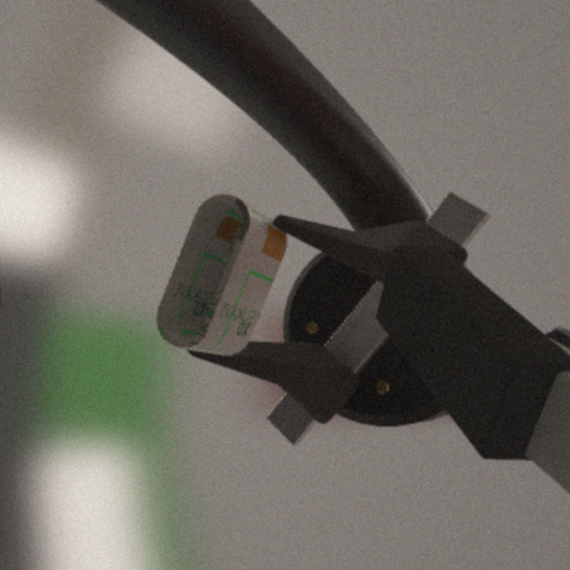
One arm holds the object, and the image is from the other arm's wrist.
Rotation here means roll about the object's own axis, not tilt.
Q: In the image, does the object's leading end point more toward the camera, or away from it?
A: toward

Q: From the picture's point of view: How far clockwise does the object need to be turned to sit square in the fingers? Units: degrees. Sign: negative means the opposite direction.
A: 17

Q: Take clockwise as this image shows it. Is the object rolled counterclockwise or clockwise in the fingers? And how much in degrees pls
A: 17° counterclockwise
